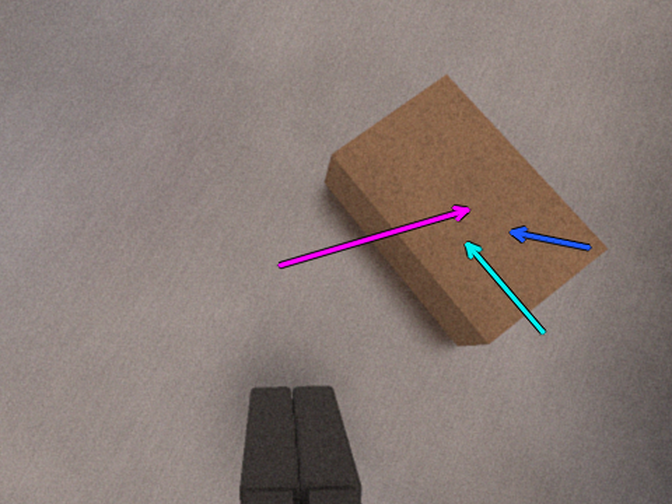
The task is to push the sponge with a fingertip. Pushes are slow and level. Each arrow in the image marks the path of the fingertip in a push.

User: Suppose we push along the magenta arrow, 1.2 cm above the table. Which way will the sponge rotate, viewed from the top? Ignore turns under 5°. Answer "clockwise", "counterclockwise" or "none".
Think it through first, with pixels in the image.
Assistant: The push goes from [280, 265] to [466, 210].
In the image, it goes mostly right.
The center of mass is at [452, 212].
The push's line passes through the center of mass.
Pushing right, through the center of mass, slides it with almost no turn.
Answer: none
